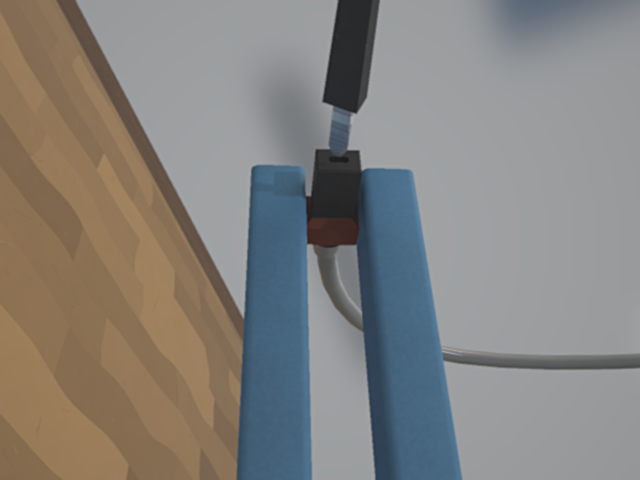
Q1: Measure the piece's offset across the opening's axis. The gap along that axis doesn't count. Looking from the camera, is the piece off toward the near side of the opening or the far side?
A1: Near side
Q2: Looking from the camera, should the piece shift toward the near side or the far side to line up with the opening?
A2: Far side
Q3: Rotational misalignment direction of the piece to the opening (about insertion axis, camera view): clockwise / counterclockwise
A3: clockwise
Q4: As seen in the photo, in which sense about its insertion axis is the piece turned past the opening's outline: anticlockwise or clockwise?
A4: clockwise
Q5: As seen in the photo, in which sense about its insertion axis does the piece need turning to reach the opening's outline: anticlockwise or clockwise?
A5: anticlockwise
